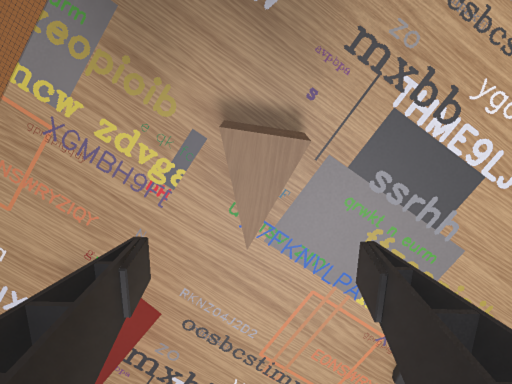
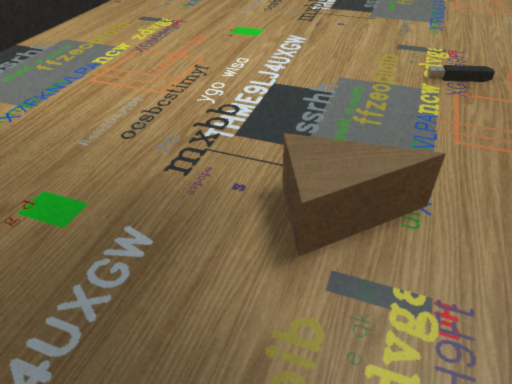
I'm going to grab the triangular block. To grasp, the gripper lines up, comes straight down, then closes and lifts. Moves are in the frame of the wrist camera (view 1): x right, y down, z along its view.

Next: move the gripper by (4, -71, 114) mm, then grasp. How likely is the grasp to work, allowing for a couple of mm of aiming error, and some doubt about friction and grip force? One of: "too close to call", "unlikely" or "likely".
too close to call

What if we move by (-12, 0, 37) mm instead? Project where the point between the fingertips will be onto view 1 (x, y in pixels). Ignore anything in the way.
(228, 245)

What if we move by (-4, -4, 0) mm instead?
(242, 249)
